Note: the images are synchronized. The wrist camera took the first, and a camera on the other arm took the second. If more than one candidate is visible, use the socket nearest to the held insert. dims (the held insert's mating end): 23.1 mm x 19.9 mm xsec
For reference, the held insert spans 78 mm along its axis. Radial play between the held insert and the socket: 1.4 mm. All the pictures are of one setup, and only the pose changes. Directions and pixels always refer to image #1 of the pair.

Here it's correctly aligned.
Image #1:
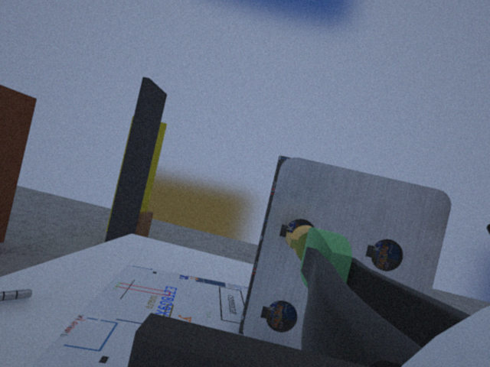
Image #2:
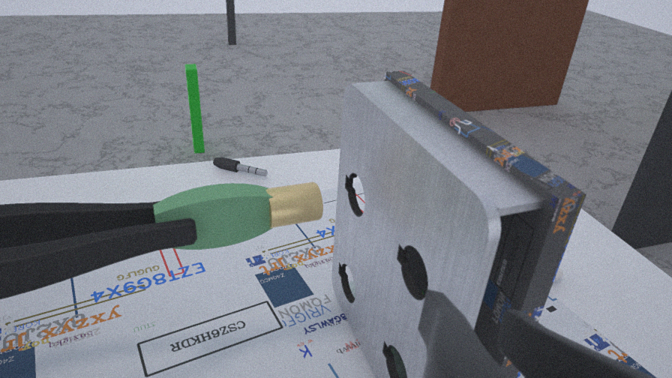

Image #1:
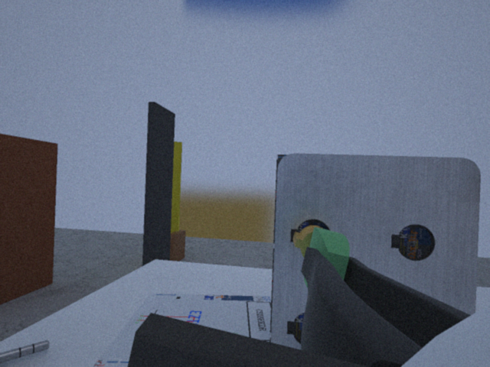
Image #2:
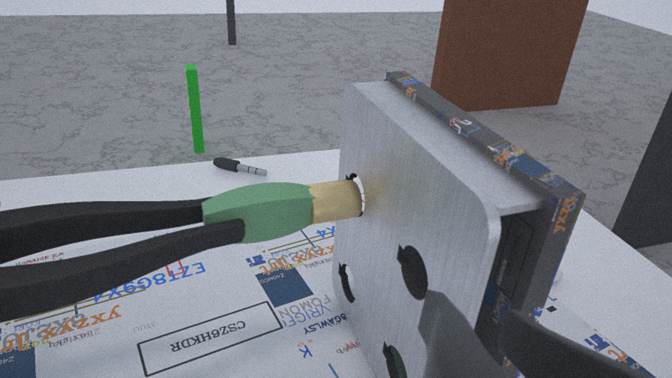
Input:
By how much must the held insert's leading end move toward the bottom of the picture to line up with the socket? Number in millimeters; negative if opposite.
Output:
-2.2
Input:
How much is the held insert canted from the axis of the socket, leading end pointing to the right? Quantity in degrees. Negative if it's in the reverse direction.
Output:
0
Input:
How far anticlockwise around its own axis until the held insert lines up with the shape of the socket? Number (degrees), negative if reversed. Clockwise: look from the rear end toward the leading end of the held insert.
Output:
11
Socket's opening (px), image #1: (313, 236)
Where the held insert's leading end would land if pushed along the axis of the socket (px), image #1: (313, 240)

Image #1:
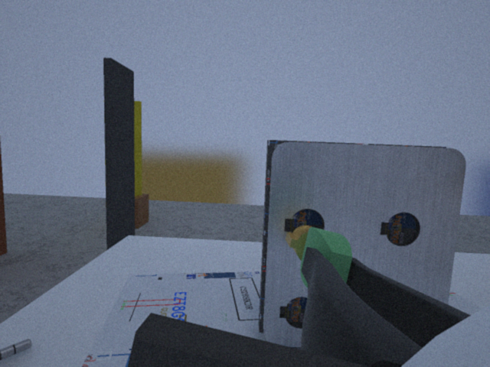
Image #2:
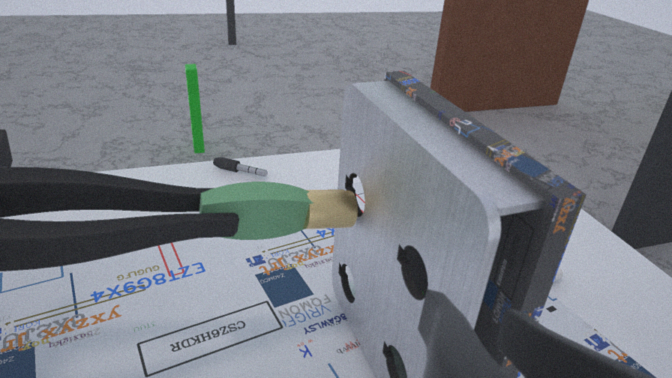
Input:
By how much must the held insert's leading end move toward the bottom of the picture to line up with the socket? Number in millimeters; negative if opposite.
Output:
-9.2
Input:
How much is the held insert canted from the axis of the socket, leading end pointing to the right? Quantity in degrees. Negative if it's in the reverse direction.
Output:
2
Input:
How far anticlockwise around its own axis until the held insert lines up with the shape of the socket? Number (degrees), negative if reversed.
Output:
11
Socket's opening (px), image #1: (307, 225)
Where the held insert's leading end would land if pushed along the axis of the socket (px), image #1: (304, 239)

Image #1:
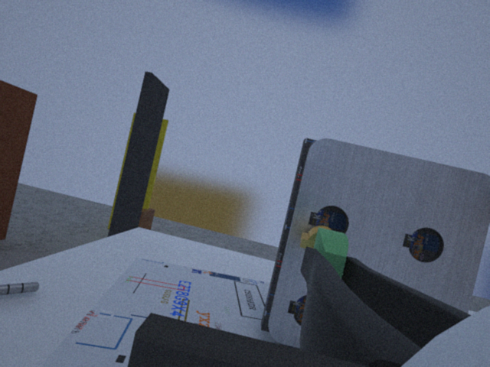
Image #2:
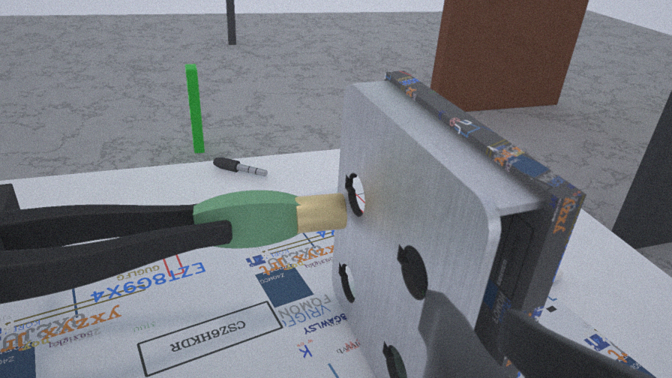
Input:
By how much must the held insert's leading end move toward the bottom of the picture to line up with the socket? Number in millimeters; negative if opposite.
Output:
-11.1
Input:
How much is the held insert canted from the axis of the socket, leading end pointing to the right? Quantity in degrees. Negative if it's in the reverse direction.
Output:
9
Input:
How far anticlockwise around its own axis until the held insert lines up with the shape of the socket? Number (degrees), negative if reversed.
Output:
-1
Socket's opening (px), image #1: (331, 222)
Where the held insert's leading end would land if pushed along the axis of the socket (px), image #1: (319, 239)

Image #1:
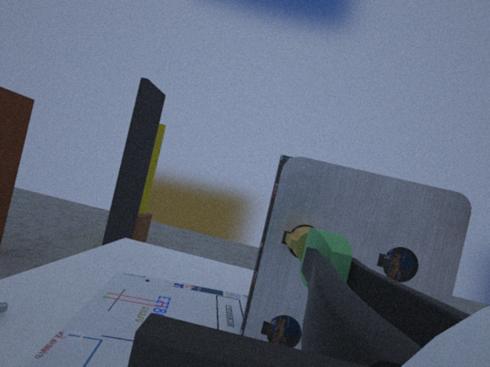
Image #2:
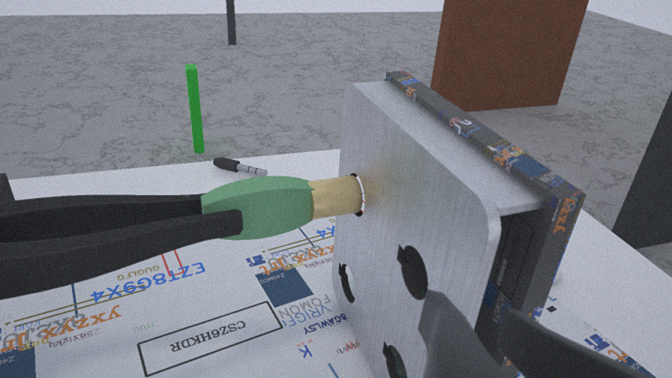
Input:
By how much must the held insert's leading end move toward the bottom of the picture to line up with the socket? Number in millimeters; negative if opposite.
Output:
0.6
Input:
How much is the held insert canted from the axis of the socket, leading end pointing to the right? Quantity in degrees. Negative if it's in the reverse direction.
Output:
0
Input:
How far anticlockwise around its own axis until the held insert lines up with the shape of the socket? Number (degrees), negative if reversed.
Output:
0
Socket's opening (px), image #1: (304, 242)
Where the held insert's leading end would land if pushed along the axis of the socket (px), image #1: (304, 241)
